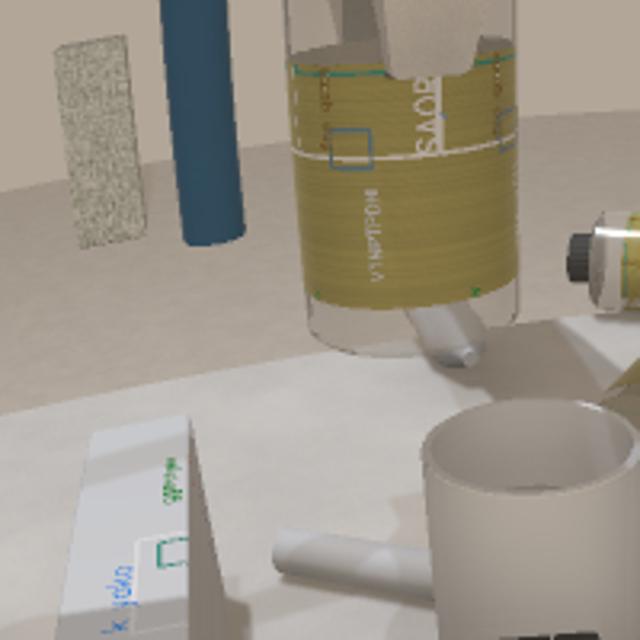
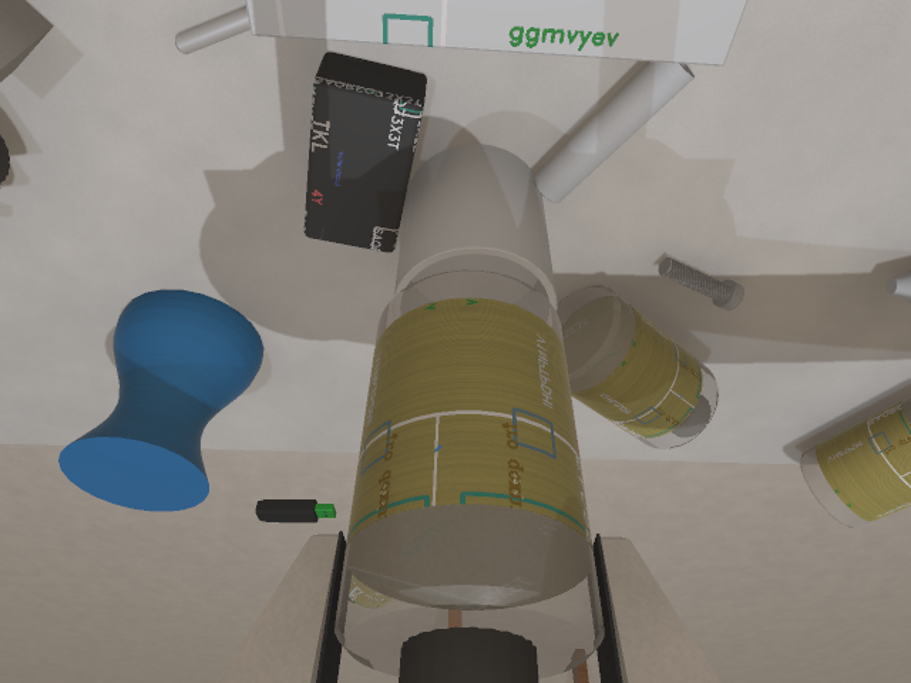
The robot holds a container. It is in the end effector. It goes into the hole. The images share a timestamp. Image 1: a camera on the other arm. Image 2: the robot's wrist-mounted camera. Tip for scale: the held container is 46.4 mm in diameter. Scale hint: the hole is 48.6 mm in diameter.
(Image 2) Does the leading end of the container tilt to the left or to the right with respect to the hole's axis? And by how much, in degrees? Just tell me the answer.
0 degrees
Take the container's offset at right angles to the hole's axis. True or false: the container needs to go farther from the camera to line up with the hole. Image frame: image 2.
True
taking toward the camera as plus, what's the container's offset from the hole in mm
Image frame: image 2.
+27 mm
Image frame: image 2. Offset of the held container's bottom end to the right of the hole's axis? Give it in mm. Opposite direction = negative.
-2
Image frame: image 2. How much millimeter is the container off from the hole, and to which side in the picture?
2 mm to the left
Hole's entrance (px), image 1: [532, 442]
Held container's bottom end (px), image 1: [414, 321]
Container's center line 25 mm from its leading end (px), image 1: [408, 211]
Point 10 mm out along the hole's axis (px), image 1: [531, 404]
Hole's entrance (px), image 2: [474, 312]
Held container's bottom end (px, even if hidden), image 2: [469, 334]
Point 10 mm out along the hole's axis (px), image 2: [474, 334]
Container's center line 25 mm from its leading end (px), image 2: [469, 413]
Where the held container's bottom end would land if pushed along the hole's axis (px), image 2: [469, 247]
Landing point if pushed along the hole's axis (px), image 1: [425, 466]
